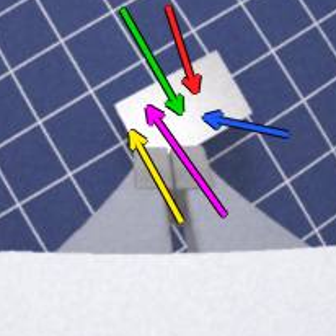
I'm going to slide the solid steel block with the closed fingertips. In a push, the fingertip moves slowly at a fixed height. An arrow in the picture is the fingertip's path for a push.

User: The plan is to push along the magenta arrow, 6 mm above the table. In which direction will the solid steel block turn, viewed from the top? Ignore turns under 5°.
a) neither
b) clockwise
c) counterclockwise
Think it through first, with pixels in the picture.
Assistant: The push goes from [223, 214] to [148, 108].
In the picture, it goes mostly up.
The center of mass is at [182, 112].
The push's line passes left of the center of mass.
Pushing up, left of the center of mass, turns it clockwise.
Answer: b
